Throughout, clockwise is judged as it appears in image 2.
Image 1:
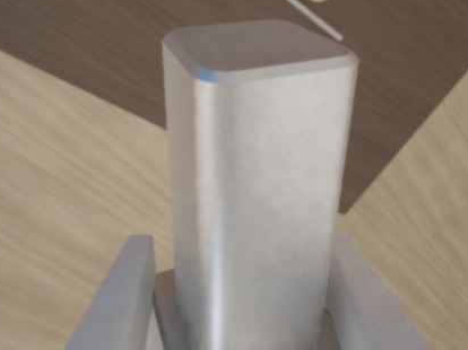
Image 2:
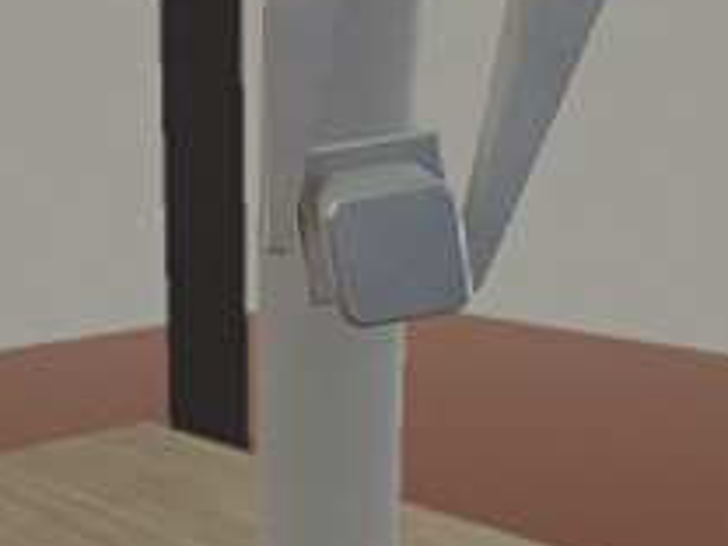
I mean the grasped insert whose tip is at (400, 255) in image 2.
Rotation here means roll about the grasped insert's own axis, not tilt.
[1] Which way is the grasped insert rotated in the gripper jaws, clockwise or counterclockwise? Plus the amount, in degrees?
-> counterclockwise, 21°
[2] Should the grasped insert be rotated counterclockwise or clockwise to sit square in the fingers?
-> clockwise
